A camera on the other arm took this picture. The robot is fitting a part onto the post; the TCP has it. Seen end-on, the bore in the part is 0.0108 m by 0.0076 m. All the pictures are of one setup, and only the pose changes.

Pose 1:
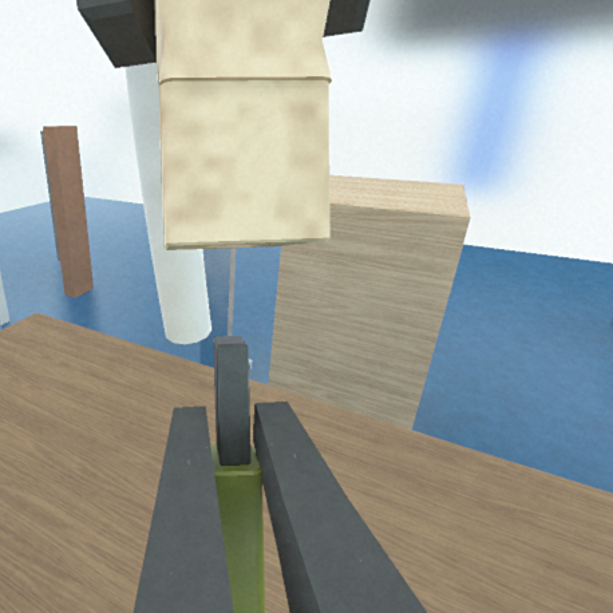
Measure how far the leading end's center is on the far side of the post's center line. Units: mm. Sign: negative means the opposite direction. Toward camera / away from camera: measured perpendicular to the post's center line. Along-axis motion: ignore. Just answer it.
-34.4

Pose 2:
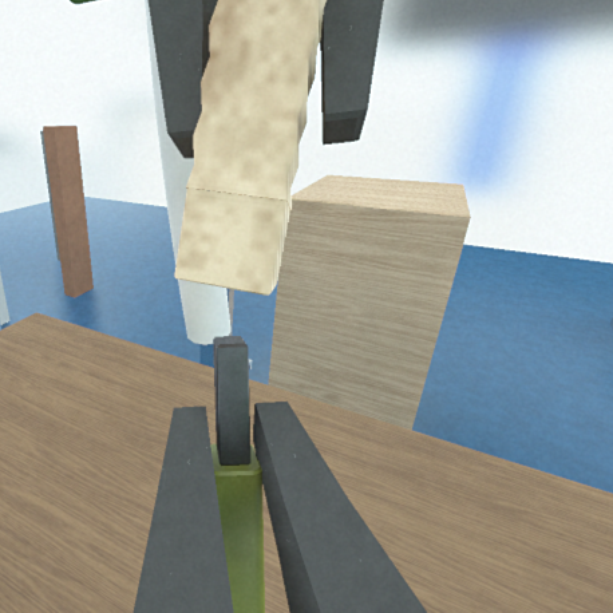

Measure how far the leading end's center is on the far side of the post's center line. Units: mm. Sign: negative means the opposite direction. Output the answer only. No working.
-3.1

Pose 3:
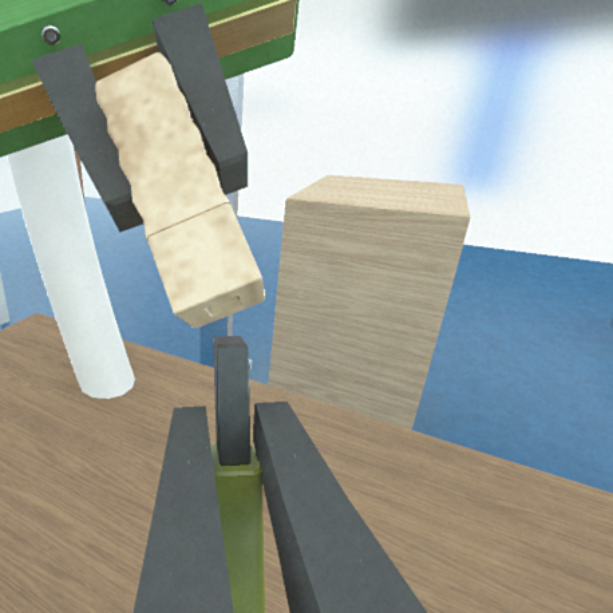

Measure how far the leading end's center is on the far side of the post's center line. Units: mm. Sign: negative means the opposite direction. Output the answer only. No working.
-1.3

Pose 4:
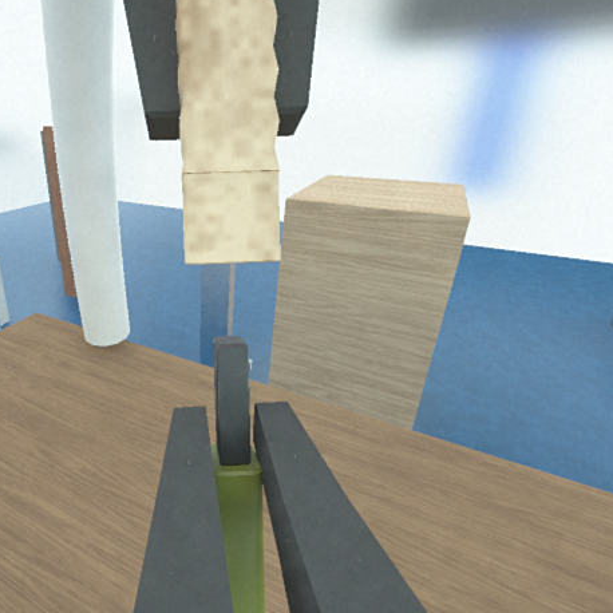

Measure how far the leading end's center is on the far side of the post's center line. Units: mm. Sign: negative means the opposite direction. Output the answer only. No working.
0.0

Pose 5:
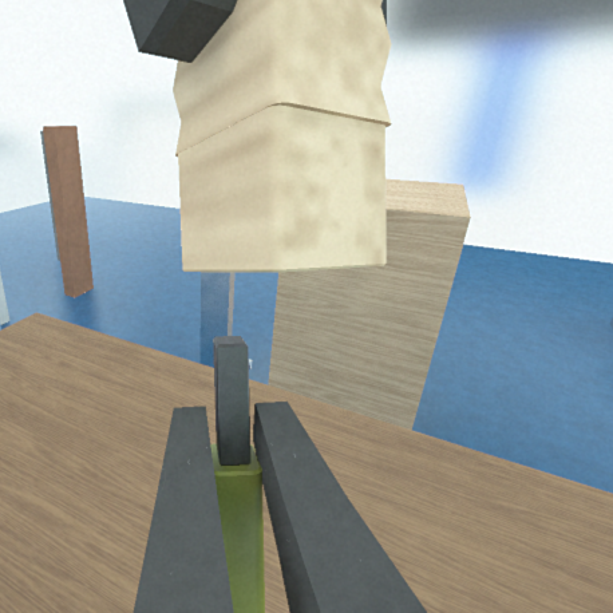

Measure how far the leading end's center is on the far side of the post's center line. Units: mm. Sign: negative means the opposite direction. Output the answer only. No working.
-32.6

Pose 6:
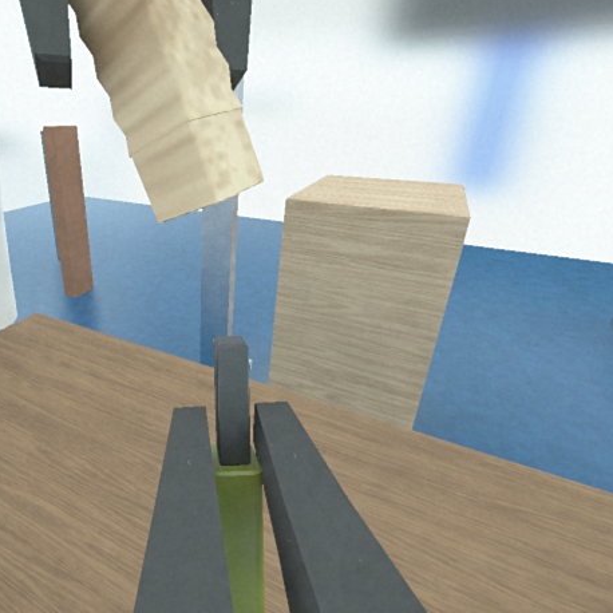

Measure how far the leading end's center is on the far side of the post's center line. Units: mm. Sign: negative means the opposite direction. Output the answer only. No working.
11.0
